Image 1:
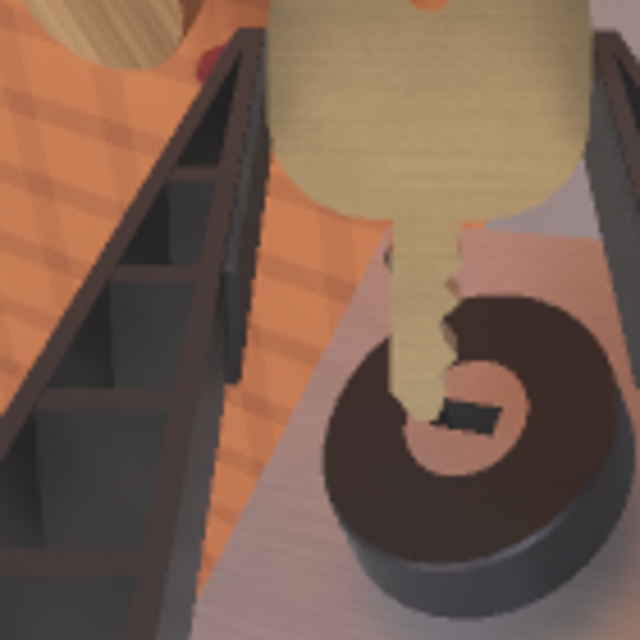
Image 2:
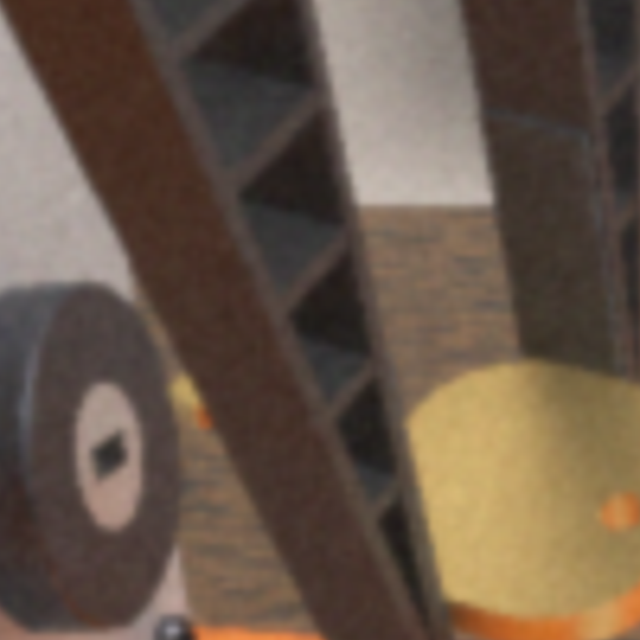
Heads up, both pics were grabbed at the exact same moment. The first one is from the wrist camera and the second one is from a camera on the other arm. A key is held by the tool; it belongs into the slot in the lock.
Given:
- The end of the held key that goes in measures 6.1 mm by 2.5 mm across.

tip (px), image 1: (425, 410)
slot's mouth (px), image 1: (466, 416)
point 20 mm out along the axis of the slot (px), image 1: (398, 259)
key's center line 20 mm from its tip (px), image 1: (427, 215)
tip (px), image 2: (178, 393)
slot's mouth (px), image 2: (109, 456)
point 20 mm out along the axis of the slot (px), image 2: (336, 444)
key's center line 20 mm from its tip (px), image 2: (384, 454)
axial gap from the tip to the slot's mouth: 7.1 mm
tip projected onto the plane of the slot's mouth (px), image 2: (97, 397)
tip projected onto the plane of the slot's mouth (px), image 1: (449, 465)
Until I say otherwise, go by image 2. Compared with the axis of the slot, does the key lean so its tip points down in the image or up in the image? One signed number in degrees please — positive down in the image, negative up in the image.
-17
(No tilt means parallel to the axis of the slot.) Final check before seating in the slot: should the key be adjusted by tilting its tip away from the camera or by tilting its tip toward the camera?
It should be adjusted by tilting its tip 11° toward the camera.
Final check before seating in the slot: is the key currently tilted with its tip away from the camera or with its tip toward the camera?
It is tilted with its tip 11° away from the camera.
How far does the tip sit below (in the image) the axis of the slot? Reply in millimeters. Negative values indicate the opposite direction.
-4.9
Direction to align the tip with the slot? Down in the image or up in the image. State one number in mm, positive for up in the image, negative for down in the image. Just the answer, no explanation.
-4.9
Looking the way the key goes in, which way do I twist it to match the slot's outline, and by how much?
Clockwise, 26°
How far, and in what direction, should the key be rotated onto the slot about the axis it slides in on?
26 degrees clockwise
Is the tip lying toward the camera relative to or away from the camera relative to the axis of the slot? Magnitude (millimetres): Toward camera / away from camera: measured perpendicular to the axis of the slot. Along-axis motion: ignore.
1.5 mm toward
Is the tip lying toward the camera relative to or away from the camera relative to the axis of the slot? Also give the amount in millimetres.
1.5 mm toward
